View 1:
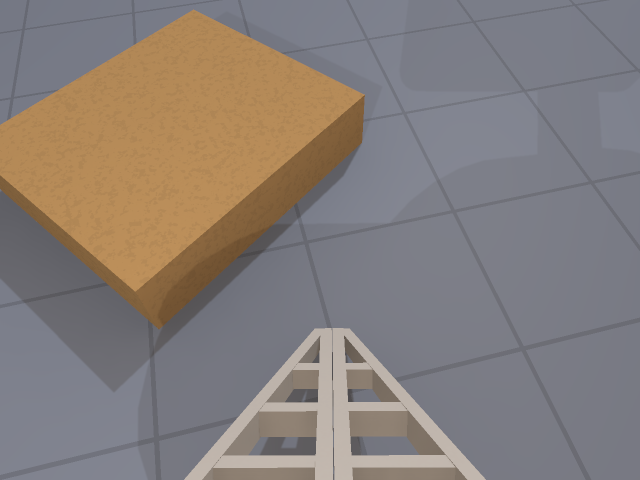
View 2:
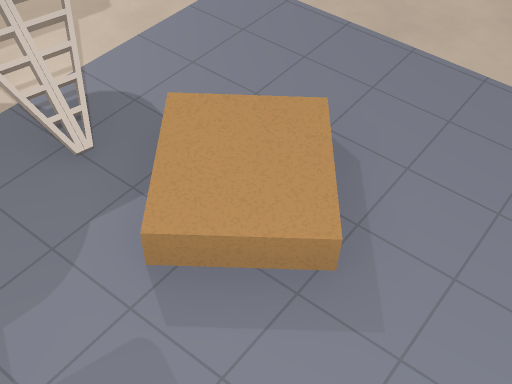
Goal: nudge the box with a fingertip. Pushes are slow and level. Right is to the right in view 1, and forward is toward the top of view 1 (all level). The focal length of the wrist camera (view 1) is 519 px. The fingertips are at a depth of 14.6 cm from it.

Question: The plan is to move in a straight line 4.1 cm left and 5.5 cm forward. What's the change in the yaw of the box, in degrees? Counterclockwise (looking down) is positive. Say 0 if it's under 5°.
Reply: 0
